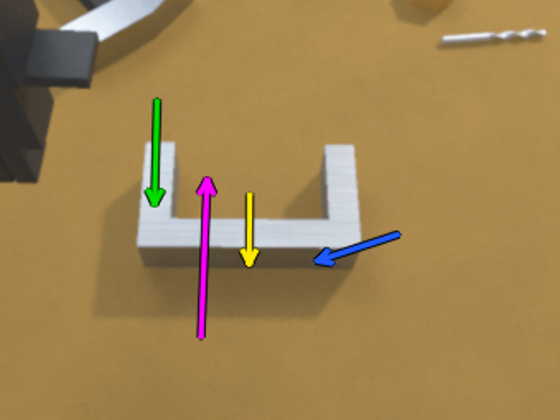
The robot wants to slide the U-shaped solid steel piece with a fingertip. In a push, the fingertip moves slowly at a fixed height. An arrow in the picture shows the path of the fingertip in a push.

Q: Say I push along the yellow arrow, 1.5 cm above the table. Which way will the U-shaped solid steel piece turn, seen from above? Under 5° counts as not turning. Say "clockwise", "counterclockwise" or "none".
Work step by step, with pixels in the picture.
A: The push goes from (249, 194) to (249, 263).
In the picture, it goes mostly down.
The center of mass is at (249, 220).
The push's line passes through the center of mass.
Pushing down, through the center of mass, slides it with almost no turn.
Answer: none
